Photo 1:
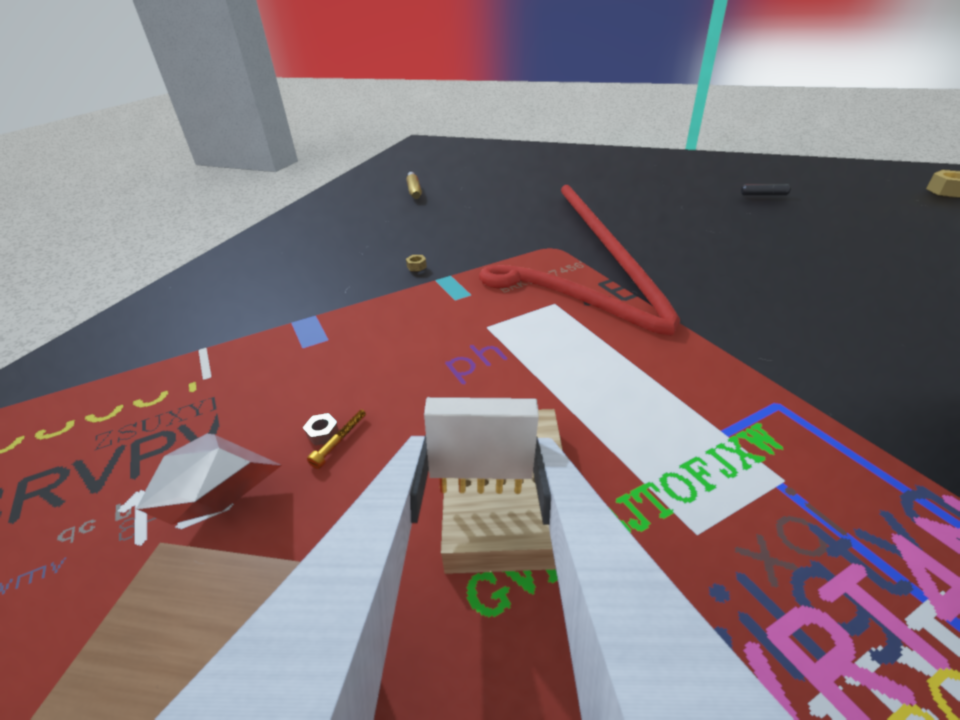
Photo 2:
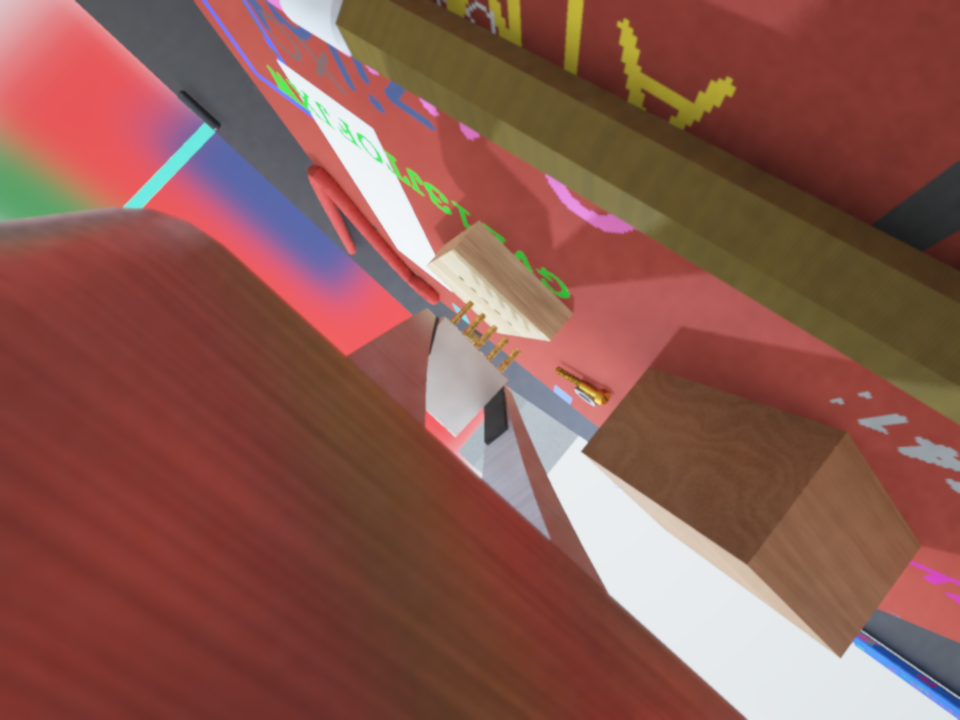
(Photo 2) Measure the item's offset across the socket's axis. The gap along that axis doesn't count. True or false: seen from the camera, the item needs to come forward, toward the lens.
False

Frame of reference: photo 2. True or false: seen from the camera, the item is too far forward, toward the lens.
True

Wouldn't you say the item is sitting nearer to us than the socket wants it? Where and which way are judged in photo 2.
Yes

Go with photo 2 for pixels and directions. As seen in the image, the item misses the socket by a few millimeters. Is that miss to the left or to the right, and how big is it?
To the right, 7.5 mm

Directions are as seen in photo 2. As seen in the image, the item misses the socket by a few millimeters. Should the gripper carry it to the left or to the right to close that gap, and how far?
To the left, 7.5 mm

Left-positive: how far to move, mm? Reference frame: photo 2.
7.5 mm

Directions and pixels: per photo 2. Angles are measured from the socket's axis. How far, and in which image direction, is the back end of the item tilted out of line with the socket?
2.9° to the left

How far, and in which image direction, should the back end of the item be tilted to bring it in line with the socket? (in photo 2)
2.9° to the right

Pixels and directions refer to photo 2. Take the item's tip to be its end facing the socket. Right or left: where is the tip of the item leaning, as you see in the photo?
right
